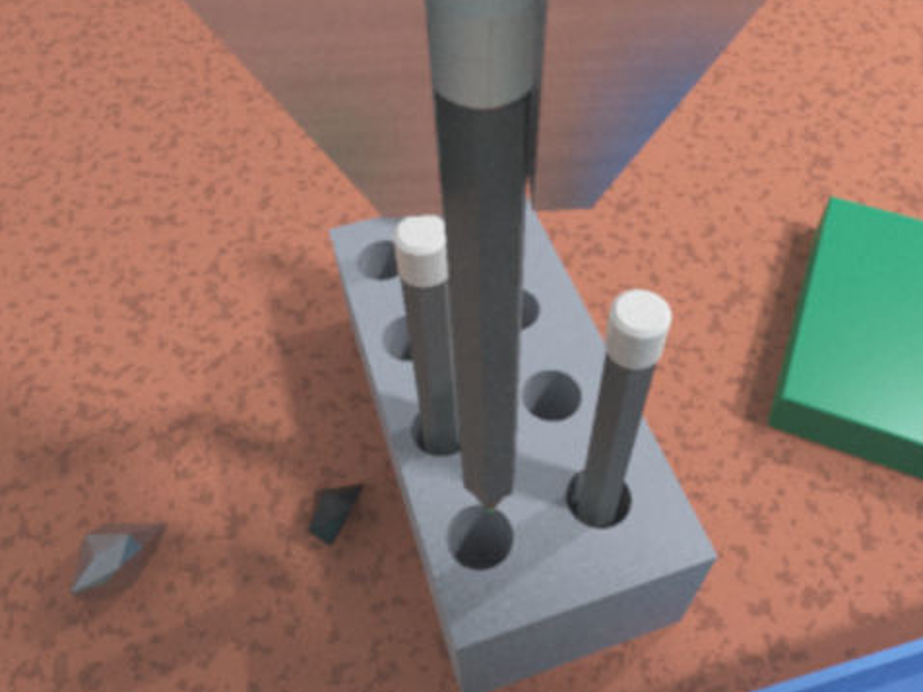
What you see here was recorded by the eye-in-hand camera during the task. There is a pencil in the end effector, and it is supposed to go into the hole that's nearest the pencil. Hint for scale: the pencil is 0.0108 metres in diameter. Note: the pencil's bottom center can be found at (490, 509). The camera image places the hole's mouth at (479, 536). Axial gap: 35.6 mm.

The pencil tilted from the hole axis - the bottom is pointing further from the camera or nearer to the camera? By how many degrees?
0 degrees
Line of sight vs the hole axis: 22 degrees
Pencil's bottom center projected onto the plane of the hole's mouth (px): (491, 570)
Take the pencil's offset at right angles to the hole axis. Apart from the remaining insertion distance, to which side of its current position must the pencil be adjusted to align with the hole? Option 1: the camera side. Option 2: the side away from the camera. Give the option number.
2
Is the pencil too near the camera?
Yes
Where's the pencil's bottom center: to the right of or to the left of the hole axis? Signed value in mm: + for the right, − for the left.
+2.5
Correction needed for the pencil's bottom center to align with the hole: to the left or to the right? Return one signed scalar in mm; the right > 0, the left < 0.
-2.5
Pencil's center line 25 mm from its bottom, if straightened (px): (489, 452)
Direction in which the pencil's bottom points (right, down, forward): [0.03, 0.62, 0.78]
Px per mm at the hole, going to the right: 4.1
